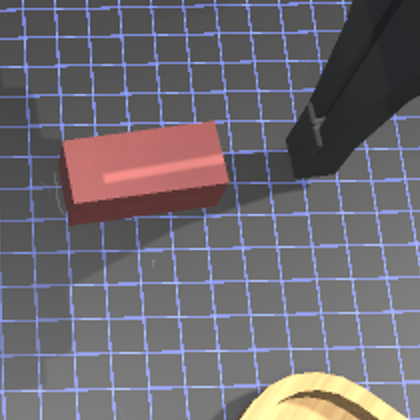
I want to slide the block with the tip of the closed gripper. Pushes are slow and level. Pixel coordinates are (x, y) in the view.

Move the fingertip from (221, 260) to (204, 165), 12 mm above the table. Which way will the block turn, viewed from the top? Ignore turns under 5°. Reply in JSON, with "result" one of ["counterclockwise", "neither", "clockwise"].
{"result": "counterclockwise"}

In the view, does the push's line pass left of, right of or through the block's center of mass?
Right of it

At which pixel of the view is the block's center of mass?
(140, 174)
